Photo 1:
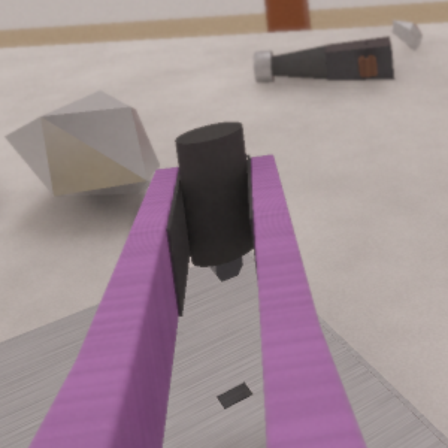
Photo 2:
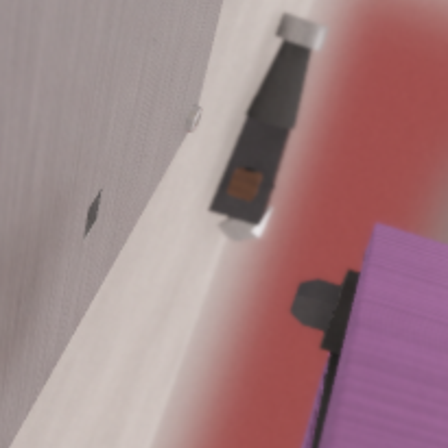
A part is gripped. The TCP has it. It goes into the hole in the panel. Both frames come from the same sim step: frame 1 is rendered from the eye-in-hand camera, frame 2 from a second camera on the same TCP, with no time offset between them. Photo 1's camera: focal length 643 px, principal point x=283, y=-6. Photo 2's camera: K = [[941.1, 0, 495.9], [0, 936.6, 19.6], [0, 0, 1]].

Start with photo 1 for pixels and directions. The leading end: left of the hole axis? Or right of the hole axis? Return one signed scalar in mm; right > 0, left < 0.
+1.6
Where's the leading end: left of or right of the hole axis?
right
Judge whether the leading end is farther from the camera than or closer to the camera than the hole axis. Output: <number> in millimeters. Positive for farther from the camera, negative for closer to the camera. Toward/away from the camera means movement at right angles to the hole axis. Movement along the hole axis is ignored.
-2.2
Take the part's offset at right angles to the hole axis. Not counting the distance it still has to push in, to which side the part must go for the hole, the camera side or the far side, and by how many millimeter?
To the far side, 2.2 mm.
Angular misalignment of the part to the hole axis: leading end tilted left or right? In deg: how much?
left, 0.1 degrees
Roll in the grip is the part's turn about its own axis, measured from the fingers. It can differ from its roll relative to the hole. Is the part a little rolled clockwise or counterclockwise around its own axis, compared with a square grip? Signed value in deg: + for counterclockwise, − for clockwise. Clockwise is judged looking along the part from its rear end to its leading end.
+25.3
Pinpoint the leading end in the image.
x=227, y=276
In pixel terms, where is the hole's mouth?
x=234, y=395
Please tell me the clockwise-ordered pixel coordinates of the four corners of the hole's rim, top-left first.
x=216, y=396, x=244, y=382, x=253, y=394, x=224, y=408
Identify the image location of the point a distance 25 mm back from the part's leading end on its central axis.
x=212, y=155
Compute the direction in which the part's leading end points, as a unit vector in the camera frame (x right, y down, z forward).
[0.10, 0.98, 0.16]
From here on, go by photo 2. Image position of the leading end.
x=294, y=296
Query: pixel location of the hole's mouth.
x=93, y=214
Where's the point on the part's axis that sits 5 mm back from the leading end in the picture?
x=331, y=308
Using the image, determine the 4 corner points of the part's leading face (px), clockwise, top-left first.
x=299, y=282, x=295, y=294, x=289, y=311, x=293, y=299
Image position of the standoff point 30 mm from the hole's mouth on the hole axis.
x=318, y=283
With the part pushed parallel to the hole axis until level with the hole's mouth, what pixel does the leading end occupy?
x=83, y=233
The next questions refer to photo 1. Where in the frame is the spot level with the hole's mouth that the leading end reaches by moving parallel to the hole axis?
x=243, y=401
